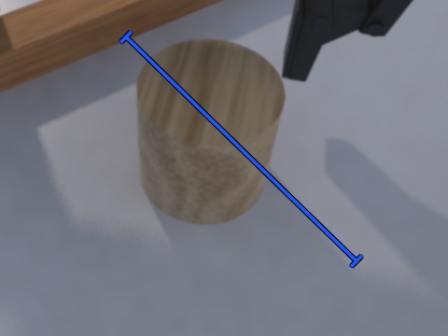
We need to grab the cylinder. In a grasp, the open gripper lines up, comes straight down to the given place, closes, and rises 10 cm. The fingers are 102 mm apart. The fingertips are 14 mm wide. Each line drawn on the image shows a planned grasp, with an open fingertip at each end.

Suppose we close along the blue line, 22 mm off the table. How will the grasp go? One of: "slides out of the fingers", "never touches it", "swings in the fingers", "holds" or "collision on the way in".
holds
